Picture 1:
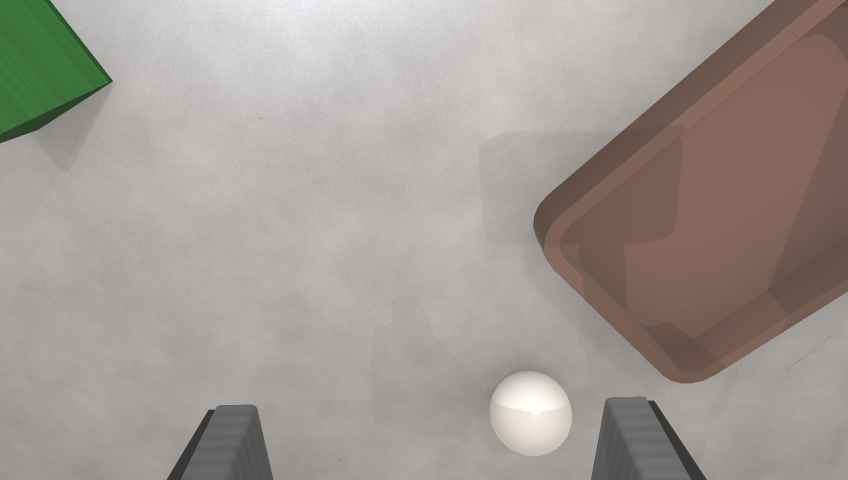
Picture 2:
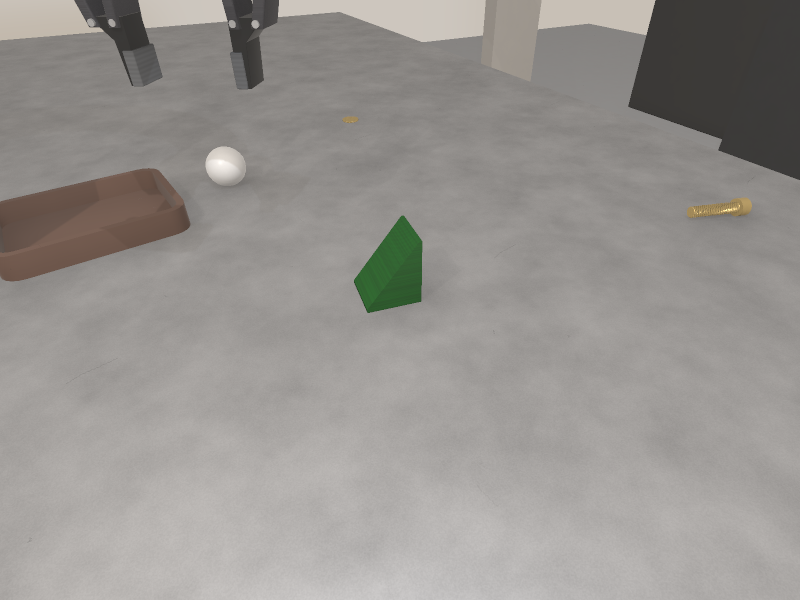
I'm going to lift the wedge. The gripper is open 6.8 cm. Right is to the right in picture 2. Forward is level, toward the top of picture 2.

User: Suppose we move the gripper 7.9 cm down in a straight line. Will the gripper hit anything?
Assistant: No
